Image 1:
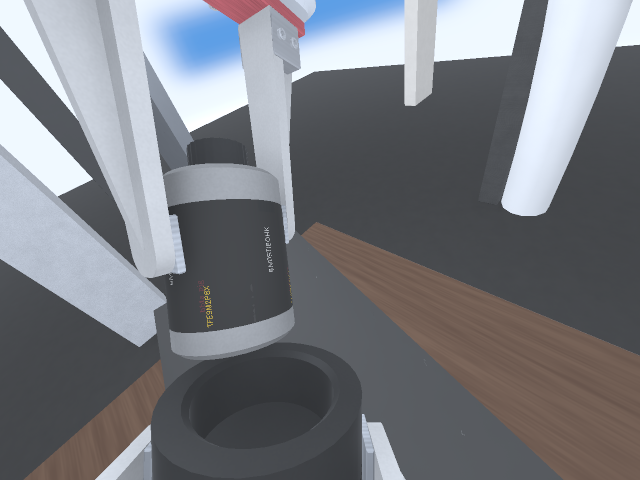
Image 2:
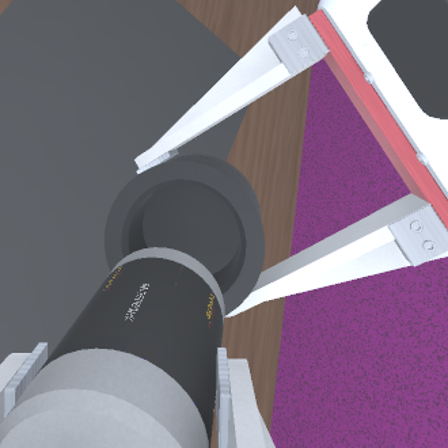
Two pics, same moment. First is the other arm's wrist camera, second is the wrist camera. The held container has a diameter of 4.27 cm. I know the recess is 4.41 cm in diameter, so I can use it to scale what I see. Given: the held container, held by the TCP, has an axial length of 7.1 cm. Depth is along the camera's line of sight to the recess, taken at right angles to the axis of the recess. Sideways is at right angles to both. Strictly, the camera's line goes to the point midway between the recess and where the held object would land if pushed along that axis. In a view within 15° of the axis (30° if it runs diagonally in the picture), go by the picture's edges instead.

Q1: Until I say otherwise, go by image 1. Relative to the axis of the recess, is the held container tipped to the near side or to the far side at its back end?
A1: Far side
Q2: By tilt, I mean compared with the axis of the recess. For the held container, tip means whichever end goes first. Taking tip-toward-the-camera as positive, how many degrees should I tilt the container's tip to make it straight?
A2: -6 degrees
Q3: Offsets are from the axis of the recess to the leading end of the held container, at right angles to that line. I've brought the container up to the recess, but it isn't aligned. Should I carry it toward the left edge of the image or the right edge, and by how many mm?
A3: The right edge, 8.8 mm
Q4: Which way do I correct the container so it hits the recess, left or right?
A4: right
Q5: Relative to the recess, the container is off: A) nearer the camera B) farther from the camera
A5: B
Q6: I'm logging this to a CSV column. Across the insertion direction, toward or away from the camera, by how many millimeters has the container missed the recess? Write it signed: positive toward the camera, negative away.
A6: -15.8
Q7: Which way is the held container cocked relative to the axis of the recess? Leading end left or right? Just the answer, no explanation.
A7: Right
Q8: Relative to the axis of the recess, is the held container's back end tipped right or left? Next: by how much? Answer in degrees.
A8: Left, 5°
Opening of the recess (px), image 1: (265, 385)
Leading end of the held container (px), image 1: (238, 336)
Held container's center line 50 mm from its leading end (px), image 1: (223, 203)
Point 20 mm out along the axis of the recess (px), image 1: (264, 324)
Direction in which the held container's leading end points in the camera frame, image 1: [0.12, 0.99, -0.03]
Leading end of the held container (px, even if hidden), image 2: (164, 302)
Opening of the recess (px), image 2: (182, 242)
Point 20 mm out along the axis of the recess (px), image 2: (170, 263)
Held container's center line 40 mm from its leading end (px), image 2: (122, 409)
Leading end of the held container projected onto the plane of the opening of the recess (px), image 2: (170, 288)
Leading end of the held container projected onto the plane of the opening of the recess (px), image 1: (238, 364)
